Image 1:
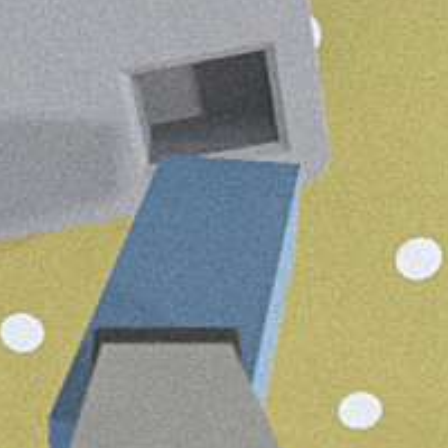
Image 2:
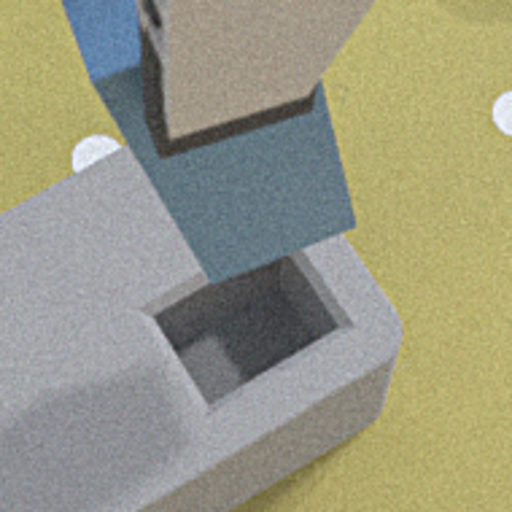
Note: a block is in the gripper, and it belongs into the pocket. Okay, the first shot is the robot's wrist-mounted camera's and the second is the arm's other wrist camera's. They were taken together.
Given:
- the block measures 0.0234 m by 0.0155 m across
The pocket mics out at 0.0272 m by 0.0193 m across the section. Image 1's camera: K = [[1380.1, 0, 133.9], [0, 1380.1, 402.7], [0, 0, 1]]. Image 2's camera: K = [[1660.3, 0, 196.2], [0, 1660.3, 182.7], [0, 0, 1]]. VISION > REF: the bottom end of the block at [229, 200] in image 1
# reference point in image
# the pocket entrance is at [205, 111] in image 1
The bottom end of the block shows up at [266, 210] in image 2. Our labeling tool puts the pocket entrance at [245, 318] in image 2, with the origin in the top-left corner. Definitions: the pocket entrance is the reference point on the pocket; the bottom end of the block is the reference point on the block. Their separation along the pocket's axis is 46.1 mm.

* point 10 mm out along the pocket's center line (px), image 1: [205, 129]
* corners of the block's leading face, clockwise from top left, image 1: [162, 153], [300, 163], [295, 247], [161, 236]
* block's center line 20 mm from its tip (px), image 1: [213, 253]
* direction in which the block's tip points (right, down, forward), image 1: [0.18, -0.54, 0.82]
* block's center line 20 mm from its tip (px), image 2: [249, 168]
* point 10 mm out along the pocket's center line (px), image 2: [245, 299]
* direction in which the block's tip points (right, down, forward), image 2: [0.16, 0.31, 0.94]
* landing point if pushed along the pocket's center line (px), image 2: [265, 308]
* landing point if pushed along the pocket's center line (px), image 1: [224, 109]

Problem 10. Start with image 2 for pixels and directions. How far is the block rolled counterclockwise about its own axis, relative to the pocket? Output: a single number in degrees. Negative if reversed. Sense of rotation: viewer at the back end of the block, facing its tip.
-12

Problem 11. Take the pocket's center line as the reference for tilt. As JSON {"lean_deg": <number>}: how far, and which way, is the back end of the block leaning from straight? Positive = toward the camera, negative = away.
{"lean_deg": 5}

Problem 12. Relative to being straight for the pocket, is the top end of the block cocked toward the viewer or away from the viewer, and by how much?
Toward the viewer, 5°

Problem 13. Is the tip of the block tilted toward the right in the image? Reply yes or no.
yes

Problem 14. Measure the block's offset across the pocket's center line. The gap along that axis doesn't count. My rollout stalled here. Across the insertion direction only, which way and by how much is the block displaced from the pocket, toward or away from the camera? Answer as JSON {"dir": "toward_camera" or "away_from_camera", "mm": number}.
{"dir": "away_from_camera", "mm": 2}

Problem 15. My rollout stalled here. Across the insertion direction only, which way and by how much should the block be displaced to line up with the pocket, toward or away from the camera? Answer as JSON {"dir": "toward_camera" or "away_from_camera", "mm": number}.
{"dir": "toward_camera", "mm": 2}
